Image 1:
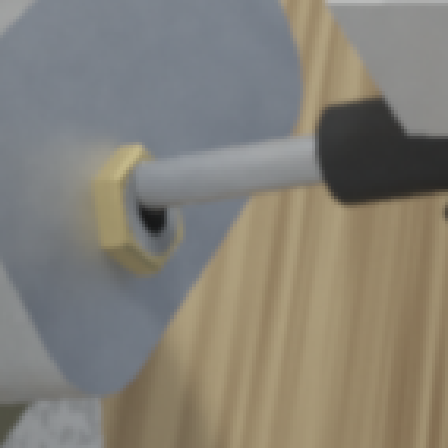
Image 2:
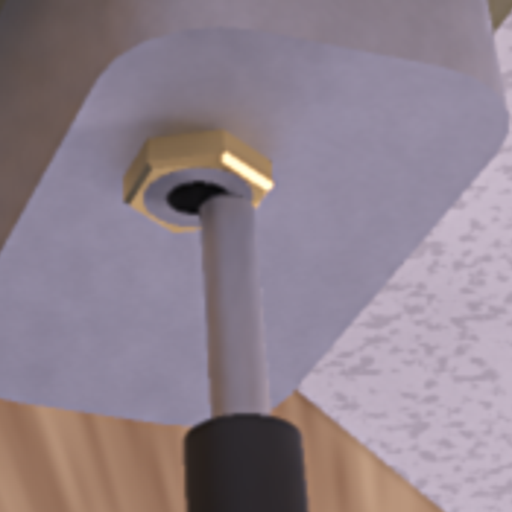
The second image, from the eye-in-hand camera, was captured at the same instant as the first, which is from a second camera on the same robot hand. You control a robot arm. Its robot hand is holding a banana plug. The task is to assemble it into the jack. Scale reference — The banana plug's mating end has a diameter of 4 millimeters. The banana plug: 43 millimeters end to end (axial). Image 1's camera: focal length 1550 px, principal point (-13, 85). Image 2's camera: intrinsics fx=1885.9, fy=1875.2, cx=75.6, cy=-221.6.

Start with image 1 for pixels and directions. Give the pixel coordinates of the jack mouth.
(151, 208)
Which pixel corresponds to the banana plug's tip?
(142, 187)
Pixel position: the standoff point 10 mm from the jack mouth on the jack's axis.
(257, 192)
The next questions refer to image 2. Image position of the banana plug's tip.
(226, 203)
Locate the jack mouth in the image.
(197, 197)
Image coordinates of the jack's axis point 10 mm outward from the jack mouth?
(204, 324)
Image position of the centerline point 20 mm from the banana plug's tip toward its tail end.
(244, 470)
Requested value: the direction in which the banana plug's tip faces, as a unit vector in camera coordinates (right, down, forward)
[0.00, -0.71, 0.71]
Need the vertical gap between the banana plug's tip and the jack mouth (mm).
0.2 mm
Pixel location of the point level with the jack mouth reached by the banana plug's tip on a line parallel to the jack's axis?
(226, 201)
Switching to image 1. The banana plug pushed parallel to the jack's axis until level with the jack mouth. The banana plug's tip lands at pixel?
(141, 187)
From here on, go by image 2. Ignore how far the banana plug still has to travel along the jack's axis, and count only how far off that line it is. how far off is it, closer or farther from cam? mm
farther, 0.7 mm
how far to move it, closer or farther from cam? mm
closer, 0.7 mm
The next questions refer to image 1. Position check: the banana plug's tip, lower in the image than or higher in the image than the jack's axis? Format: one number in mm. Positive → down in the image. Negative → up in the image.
-1.8
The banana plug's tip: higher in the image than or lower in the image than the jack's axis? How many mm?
higher, 1.8 mm
